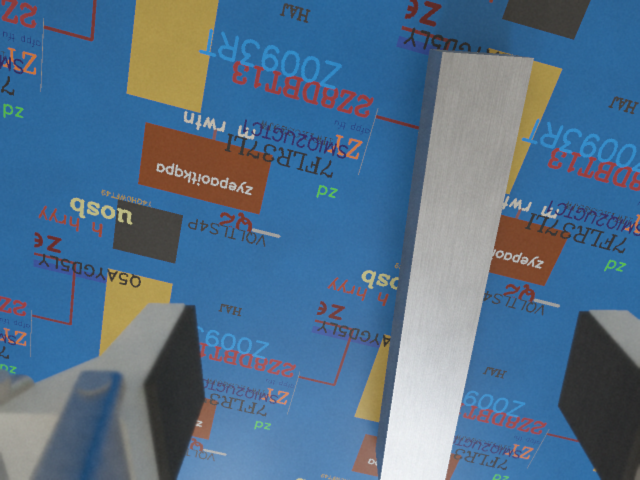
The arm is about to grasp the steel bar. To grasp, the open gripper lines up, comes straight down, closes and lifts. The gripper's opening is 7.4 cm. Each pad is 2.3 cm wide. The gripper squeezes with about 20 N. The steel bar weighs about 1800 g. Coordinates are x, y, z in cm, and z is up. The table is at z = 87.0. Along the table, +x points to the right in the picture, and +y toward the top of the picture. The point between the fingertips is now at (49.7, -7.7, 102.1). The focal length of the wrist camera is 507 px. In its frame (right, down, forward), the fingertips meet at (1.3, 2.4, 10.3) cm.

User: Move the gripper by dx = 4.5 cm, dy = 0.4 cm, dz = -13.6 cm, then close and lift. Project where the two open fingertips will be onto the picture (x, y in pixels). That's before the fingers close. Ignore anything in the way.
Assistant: (374, 166) and (542, 167)

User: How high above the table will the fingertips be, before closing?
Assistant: 1.5 cm

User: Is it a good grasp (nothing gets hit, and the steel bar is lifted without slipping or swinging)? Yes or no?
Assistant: No
